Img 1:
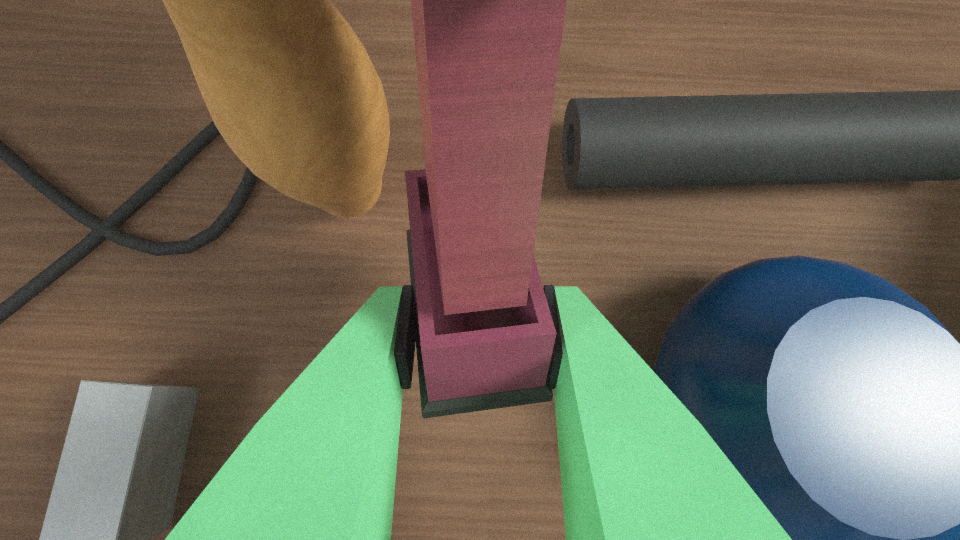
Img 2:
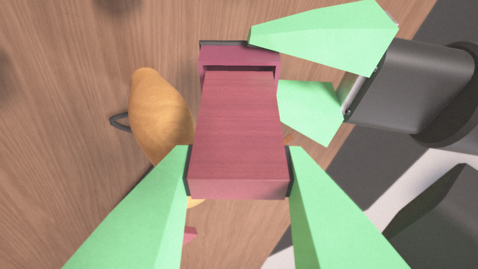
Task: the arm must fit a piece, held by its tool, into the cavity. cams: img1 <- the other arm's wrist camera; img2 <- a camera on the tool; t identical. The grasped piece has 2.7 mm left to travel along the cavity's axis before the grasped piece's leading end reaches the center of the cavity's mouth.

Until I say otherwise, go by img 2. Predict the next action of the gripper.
It's lined up and straight, so guide it straight in.
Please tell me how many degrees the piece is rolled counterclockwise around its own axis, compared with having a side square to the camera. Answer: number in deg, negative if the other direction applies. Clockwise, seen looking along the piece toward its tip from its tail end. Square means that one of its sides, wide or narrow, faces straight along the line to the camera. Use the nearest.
0
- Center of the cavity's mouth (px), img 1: (470,241)
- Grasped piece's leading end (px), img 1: (470,231)
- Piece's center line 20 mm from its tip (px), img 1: (469,147)
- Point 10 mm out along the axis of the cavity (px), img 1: (470,203)
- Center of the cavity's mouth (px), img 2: (239,78)
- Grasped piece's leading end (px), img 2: (239,81)
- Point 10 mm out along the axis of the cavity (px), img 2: (239,88)
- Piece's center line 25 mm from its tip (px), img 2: (238,108)
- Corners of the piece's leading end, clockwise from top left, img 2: (205,70), (272,71), (270,91), (207,90)
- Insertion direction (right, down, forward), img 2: [0.01, -0.71, 0.70]
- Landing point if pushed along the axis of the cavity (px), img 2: (239,78)
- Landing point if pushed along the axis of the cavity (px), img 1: (470,241)
